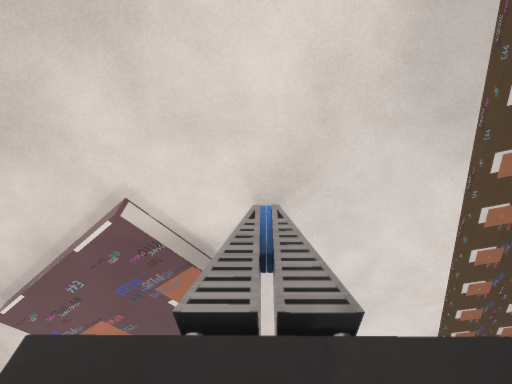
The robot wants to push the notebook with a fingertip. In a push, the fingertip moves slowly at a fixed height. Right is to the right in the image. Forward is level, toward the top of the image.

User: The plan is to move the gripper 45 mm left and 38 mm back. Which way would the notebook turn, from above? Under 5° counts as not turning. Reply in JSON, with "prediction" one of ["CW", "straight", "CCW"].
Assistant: {"prediction": "straight"}
